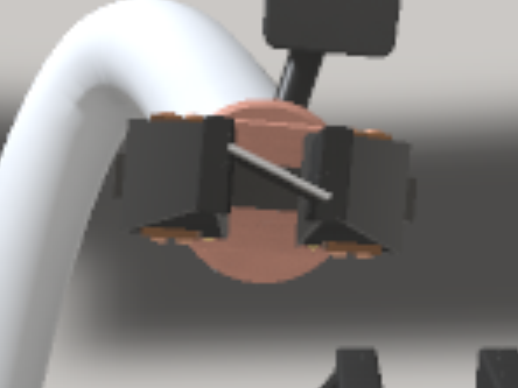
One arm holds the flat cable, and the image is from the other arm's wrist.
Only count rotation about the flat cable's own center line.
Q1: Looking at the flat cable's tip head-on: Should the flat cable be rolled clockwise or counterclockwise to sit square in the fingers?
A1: Counterclockwise
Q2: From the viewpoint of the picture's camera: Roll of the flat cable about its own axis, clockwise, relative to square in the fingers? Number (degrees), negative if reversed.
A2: 22
